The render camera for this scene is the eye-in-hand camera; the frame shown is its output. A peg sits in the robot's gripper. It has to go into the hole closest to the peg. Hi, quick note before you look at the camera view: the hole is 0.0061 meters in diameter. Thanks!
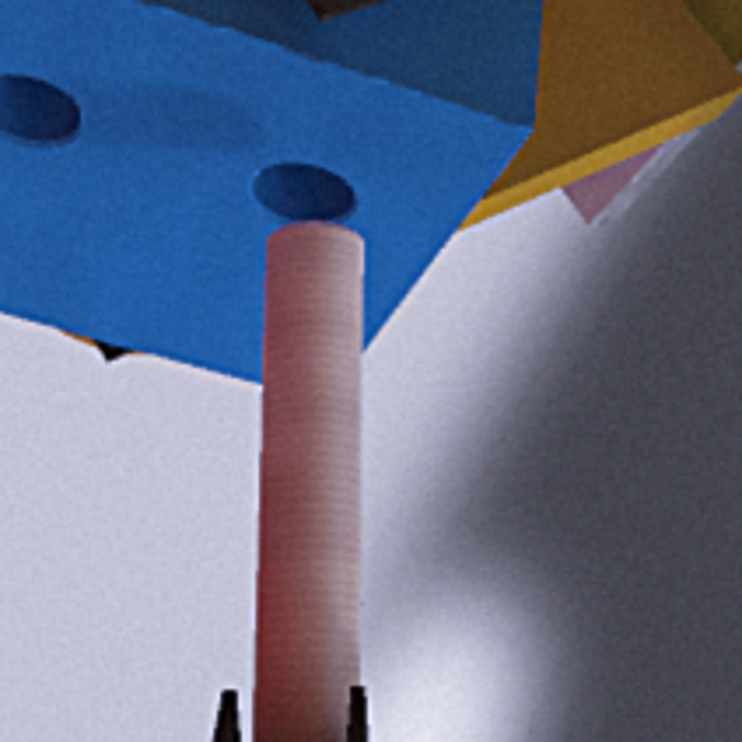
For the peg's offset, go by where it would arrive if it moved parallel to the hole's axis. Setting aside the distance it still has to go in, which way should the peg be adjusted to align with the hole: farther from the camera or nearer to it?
Farther

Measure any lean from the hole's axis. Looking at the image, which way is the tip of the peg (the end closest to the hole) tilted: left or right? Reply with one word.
left

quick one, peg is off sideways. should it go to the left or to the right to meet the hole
to the left

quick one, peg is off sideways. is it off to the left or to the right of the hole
to the right

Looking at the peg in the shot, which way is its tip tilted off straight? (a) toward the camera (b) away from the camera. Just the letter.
a
